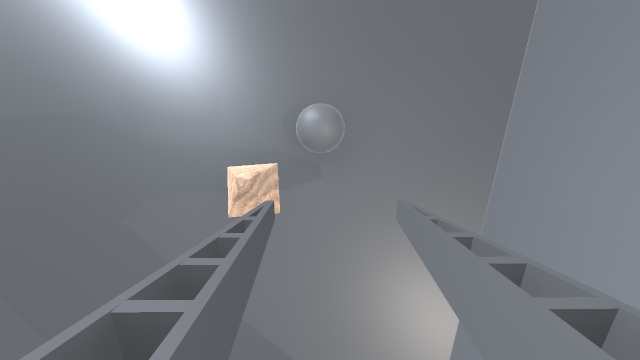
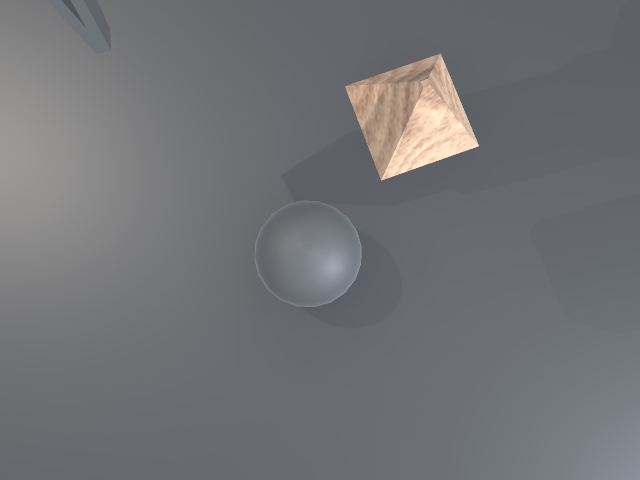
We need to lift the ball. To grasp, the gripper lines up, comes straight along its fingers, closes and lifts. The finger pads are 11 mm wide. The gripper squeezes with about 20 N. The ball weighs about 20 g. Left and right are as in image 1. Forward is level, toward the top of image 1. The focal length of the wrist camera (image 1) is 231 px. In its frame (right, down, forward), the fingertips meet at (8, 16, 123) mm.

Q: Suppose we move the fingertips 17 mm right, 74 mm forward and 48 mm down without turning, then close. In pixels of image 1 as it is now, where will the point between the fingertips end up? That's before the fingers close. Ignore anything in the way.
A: (351, 117)

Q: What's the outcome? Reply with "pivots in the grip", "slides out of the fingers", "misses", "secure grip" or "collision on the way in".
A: collision on the way in

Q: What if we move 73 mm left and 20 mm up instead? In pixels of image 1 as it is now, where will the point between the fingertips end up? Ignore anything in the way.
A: (174, 208)

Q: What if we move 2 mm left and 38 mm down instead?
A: (328, 211)

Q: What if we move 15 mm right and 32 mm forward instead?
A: (361, 151)

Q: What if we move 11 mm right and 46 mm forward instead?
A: (354, 127)
